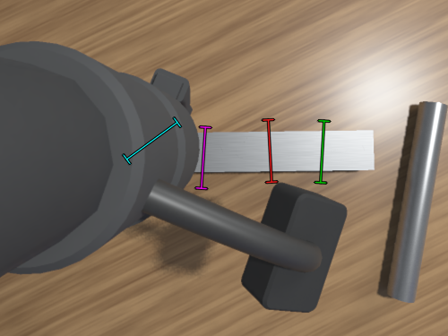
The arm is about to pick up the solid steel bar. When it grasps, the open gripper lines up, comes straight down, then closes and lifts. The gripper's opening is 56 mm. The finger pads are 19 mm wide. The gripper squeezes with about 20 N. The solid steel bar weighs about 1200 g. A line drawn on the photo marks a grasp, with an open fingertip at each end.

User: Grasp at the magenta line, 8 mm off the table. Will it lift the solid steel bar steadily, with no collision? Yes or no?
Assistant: No
